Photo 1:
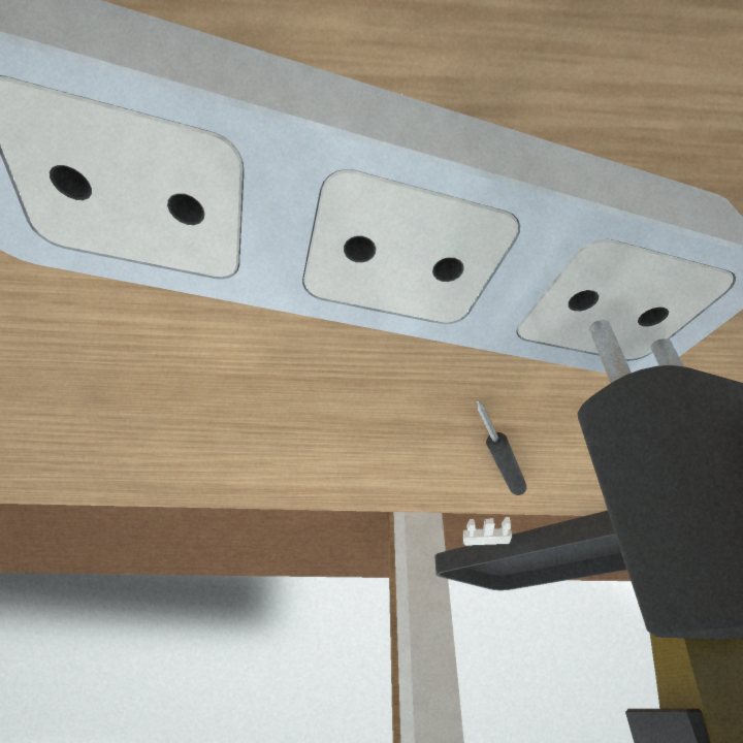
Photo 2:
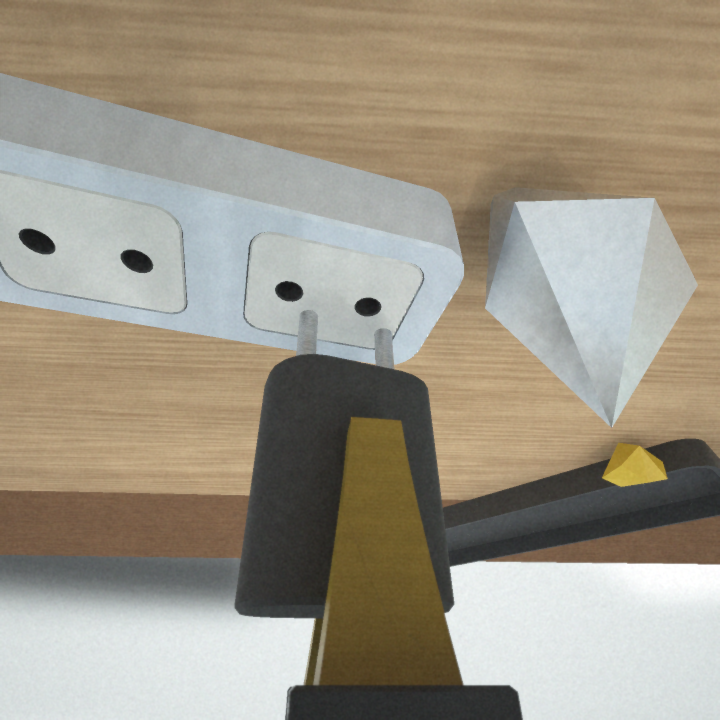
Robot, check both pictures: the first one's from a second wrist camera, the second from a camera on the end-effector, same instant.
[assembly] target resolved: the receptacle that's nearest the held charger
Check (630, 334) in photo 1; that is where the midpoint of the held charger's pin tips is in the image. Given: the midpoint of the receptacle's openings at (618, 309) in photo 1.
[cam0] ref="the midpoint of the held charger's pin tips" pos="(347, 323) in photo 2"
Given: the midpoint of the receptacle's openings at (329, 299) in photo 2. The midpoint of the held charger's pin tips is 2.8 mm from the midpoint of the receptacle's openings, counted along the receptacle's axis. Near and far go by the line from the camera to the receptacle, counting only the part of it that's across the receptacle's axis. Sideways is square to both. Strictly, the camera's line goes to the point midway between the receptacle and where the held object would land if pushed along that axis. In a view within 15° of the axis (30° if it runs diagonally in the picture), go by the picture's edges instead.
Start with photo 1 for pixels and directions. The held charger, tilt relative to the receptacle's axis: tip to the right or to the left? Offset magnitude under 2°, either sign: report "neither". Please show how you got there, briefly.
Tip at (630, 334)
50 mm back along its center line: (735, 561)
If it were straight, that would be at (738, 559)
The difference has a component of 4.1 px to the left
At about 7.23 px/mm, that's 4.1 / 7.23 = 0.6 mm
Its back end leans asin(0.6 / 50) = 1° that way, so its tip points to the right
=> neither

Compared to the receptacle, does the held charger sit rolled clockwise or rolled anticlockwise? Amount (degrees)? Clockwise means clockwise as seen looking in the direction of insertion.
clockwise, 6°

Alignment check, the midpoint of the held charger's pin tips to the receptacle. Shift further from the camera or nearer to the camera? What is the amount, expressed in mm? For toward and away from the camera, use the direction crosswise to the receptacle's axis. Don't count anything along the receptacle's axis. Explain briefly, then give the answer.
Photo 1: tip at (630, 334), receptacle at (618, 309)
Photo 2: tip at (347, 323), receptacle at (329, 299)
Let g be the gap along the axis, d the offset away from photo 1's camera, and s the offset to the right in photo 1
s ≈ -0.1 mm
In photo 1 it looks 6.4 mm out along the axis: 0.78 g + 0.62 d = 6.4
In photo 2 it looks 4.6 mm across the axis (right is positive): 0.7 d + 0.71 s = 4.6
Solving: g = 2.9 mm, d = 6.7 mm
=> nearer, 6.7 mm

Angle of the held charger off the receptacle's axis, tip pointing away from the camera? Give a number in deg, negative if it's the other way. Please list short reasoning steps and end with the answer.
Tip at (630, 334)
50 mm back along its center line: (735, 561)
If it were straight, that would be at (738, 559)
The difference has a component of 2.4 px further from the camera
At about 1.36 px/mm, that's 2.4 / 1.36 = 1.8 mm
Its back end leans asin(1.8 / 50) = 2° that way, so its tip points nearer to the camera
=> -2

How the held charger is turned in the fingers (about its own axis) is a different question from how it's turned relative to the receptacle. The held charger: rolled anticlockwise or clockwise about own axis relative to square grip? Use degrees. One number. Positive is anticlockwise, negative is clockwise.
-13
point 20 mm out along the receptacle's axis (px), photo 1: (652, 379)
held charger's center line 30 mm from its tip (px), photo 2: (346, 438)
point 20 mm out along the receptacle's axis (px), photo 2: (325, 368)
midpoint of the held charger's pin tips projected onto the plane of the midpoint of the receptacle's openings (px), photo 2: (347, 315)
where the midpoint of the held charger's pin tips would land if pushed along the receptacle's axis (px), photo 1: (625, 325)
